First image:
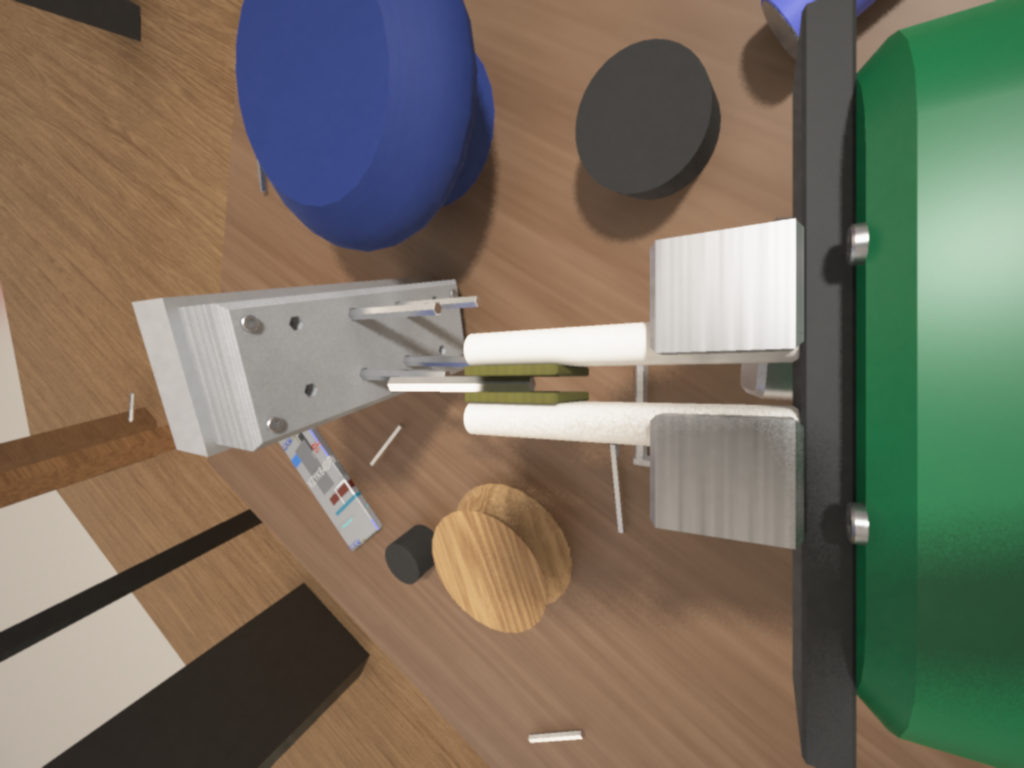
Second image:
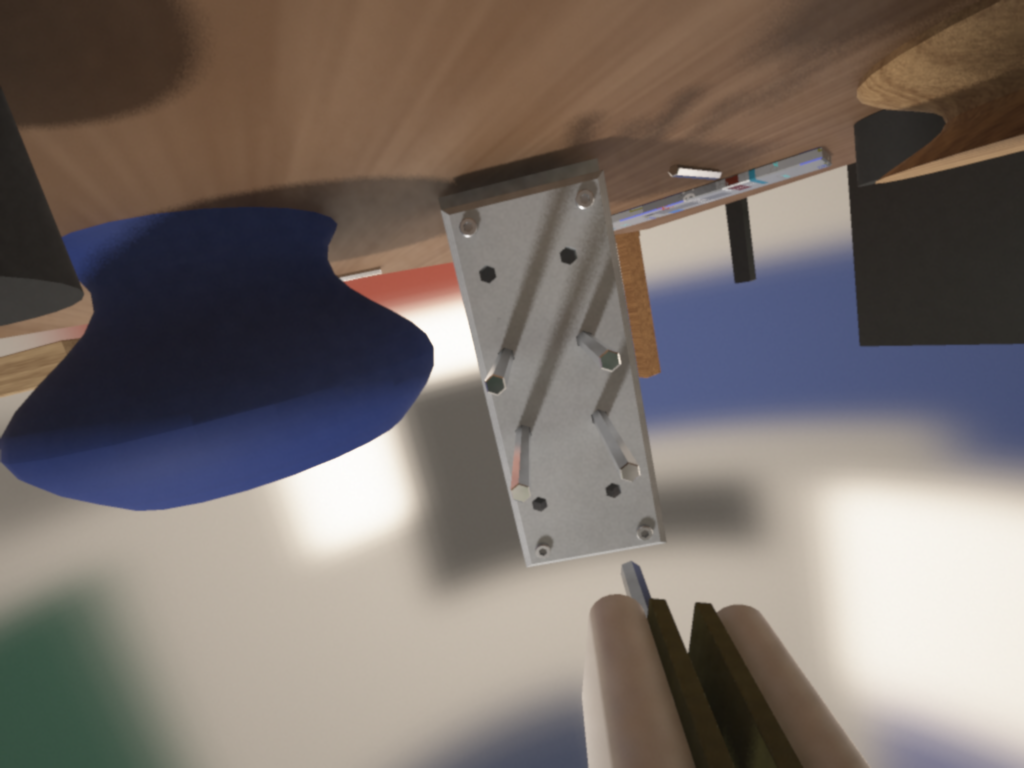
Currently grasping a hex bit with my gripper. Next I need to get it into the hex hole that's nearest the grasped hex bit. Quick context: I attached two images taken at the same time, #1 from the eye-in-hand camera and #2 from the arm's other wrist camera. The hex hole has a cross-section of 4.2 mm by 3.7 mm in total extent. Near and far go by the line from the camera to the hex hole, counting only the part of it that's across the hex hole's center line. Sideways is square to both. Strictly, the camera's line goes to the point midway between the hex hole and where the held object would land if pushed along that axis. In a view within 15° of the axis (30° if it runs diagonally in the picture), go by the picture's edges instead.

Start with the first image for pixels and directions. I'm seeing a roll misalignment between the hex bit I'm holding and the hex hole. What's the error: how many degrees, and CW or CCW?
15° CW
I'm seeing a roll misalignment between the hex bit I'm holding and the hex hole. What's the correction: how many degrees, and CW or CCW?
15° CCW
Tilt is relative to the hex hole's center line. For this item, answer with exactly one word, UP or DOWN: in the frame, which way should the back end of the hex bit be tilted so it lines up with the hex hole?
DOWN
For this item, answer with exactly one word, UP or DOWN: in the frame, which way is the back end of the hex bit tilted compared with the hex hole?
UP
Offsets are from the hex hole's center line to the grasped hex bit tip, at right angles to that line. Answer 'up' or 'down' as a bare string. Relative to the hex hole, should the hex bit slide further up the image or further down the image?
down
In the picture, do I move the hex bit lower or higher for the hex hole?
Move it lower in the picture.
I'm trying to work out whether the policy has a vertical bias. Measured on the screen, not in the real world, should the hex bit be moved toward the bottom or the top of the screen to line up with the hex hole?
Bottom
